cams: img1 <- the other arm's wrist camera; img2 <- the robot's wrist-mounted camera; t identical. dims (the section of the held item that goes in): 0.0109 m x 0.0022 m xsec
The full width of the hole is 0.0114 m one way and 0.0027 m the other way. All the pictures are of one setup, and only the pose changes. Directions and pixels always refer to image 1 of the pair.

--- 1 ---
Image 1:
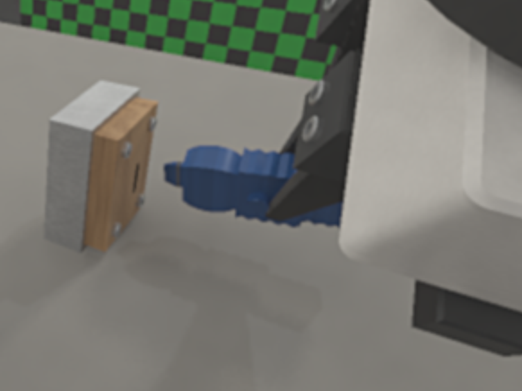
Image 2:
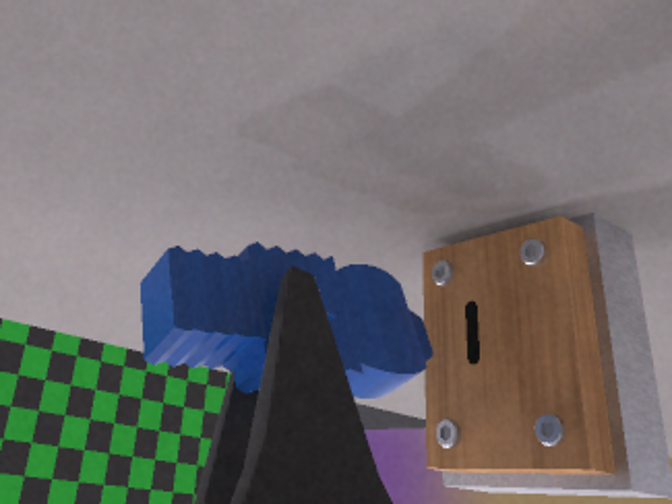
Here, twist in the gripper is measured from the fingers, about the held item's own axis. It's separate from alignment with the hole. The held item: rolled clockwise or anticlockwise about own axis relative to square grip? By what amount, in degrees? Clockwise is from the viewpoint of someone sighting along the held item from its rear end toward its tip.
clockwise, 17°
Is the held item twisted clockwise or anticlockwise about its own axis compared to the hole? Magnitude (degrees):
anticlockwise, 18°
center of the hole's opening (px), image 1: (136, 177)
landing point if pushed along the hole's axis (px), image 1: (142, 166)
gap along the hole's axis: 6.9 mm

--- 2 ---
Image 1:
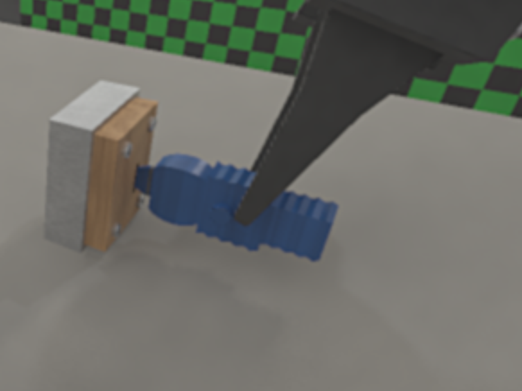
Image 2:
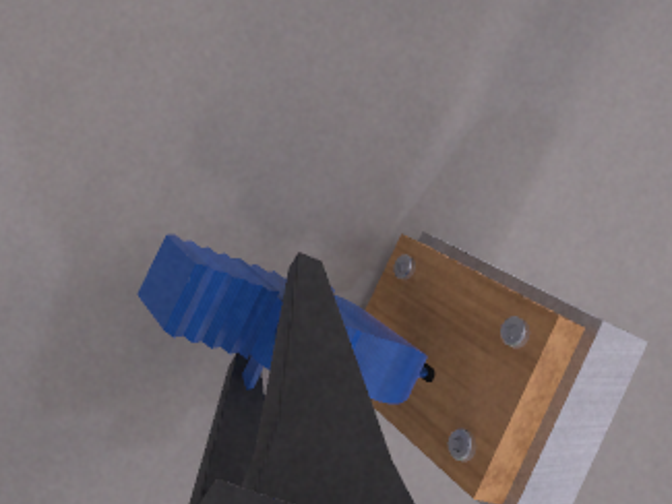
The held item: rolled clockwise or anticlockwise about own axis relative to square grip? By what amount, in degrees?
anticlockwise, 22°
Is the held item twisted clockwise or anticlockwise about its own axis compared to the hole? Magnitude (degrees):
0°
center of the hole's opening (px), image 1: (136, 177)
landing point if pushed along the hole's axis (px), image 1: (136, 177)
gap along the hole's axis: 0.2 mm

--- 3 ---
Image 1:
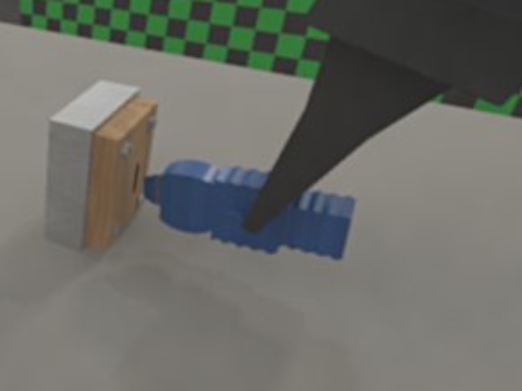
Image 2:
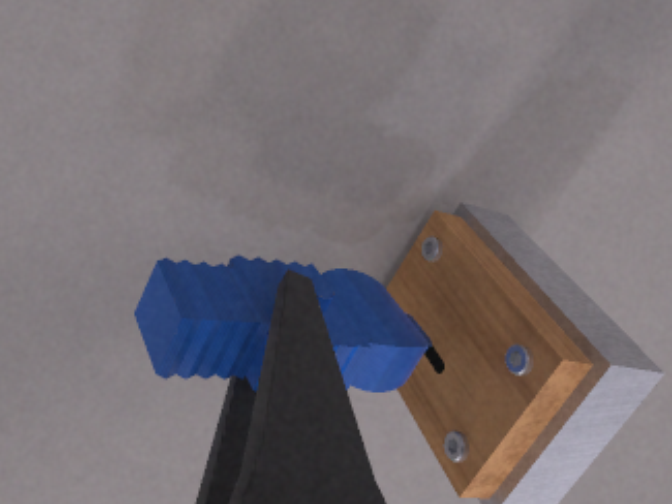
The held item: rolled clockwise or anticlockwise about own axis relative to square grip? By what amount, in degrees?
anticlockwise, 5°
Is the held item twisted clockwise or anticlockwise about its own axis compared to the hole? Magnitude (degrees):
anticlockwise, 1°
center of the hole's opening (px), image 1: (136, 177)
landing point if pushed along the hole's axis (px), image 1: (131, 183)
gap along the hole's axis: 4.0 mm
